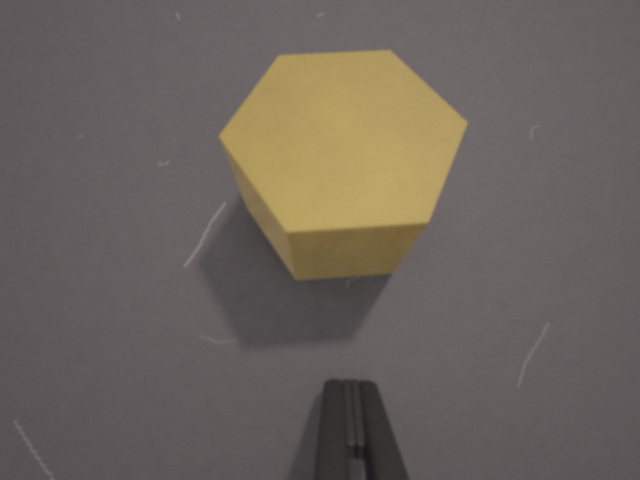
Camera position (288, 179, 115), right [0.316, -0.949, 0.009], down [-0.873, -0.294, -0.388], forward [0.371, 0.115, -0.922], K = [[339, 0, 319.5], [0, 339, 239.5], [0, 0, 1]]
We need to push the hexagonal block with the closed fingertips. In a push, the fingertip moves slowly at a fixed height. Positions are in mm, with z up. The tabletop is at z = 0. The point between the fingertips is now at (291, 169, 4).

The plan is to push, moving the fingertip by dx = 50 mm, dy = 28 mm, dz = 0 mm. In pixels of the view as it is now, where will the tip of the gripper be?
(316, 218)

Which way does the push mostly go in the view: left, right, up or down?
up

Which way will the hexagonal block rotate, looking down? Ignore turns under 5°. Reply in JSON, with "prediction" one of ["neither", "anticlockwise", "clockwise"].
{"prediction": "clockwise"}
